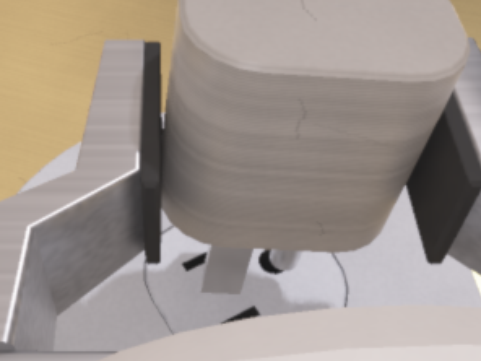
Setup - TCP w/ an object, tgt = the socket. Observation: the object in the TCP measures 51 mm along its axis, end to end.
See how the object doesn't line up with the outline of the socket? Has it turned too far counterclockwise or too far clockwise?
clockwise
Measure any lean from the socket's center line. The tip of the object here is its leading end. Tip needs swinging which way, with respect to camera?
Away from the camera.
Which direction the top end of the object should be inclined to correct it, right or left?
It should be inclined to the left.
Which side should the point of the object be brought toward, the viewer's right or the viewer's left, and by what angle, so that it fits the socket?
The viewer's right, 2.9°
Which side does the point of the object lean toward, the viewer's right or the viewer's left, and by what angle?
The viewer's left, 2.9°
